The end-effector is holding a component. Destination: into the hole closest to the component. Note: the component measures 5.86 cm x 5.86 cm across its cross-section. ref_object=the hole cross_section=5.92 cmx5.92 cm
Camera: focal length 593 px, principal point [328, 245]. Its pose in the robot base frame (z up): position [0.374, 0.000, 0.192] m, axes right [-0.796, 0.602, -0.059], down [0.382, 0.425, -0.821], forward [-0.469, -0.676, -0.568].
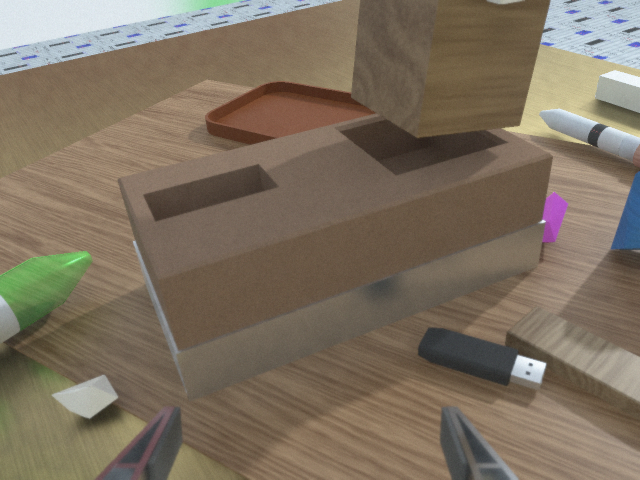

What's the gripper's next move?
Swing the component's back end 6.9 degrees left and 5.4 degrees to the near side, pivoting on its leading end. Shift the component 7.0 mm left and 4.0 mm to the far side. Then slide it straight in.
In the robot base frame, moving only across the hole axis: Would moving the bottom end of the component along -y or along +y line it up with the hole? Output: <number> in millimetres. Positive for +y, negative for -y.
-7.8
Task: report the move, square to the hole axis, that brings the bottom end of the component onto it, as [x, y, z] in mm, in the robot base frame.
[2.1, -7.8, 0.0]
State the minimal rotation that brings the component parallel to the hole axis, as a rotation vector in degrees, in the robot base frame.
[1, 9, 0]
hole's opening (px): [417, 134]
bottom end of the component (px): [432, 111]
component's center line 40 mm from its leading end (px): [446, 25]
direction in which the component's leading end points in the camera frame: [-0.07, 0.86, 0.50]
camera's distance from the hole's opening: 30.9 cm
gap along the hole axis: 13.8 mm
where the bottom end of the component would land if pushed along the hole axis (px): [431, 138]
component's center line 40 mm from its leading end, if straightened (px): [436, 26]
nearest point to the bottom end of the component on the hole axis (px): [418, 108]
